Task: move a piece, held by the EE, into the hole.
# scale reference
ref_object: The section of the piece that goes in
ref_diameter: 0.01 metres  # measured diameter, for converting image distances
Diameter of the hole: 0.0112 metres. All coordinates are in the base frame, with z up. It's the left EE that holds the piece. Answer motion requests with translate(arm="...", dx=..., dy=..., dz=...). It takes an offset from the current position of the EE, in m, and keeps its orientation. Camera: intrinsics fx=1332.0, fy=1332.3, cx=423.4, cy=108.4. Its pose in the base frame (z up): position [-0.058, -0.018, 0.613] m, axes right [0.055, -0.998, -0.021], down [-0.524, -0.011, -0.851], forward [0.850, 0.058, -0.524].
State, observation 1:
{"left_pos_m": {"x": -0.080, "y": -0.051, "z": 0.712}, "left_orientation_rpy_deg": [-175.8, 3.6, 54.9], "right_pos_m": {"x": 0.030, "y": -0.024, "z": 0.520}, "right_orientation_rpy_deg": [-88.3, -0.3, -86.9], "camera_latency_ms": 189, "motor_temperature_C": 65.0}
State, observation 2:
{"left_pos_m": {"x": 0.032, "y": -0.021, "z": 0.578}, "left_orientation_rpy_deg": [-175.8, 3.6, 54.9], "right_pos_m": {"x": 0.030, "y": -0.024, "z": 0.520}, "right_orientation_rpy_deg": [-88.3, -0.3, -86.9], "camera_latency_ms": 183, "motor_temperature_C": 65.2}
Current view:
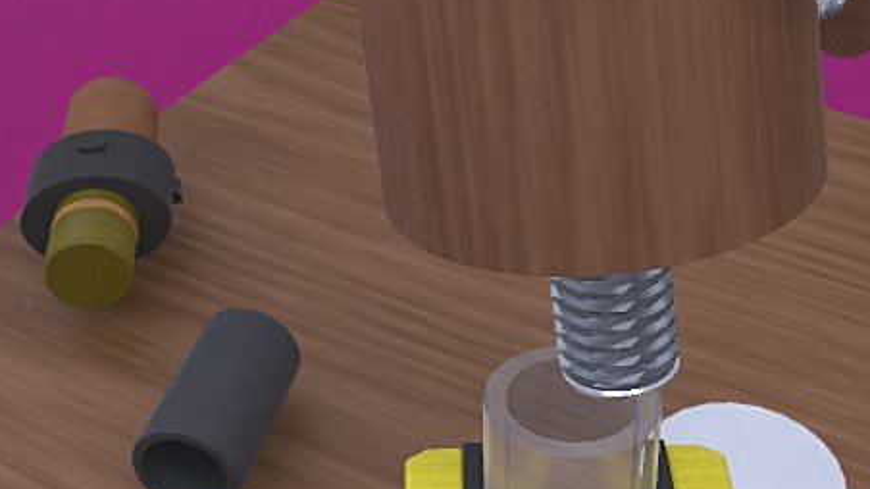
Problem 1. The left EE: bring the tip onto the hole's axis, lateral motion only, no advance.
translate(arm="left", dx=0.001, dy=0.004, dz=0.000)
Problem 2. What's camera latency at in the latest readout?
183 ms
